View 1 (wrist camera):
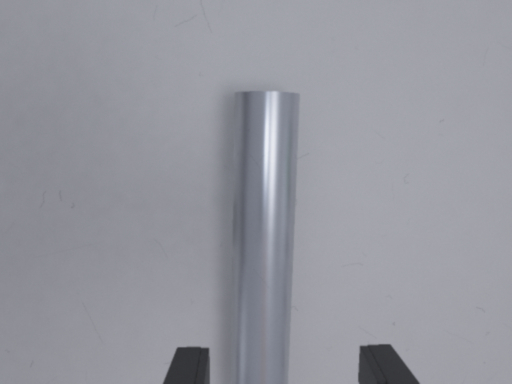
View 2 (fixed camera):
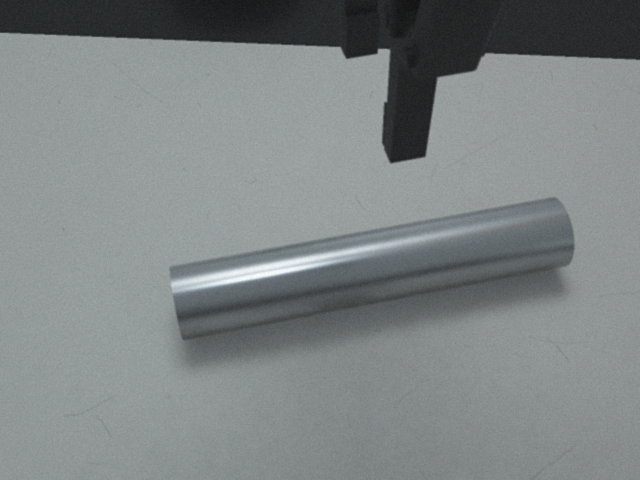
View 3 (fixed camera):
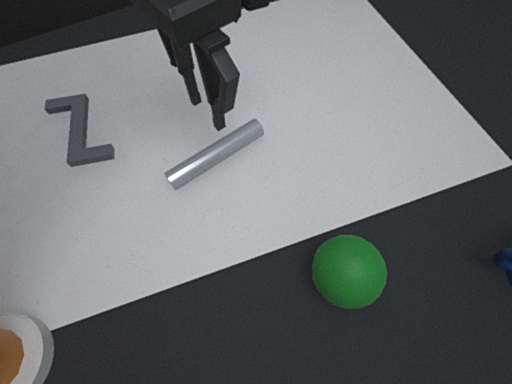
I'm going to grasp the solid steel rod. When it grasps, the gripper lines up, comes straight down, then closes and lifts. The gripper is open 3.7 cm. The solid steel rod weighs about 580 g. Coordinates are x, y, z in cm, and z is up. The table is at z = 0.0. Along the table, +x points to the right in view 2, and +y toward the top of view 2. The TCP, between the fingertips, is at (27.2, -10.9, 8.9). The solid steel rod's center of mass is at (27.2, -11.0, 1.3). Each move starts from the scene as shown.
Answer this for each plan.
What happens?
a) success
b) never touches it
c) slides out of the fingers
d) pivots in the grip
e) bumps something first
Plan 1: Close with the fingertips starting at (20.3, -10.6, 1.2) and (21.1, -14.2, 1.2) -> d
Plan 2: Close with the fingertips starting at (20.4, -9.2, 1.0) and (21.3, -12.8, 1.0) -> e
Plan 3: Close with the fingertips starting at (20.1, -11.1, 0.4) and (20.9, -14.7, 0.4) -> d
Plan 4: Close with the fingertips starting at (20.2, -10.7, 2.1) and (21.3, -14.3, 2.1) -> c
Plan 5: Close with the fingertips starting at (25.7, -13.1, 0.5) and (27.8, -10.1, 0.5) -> e
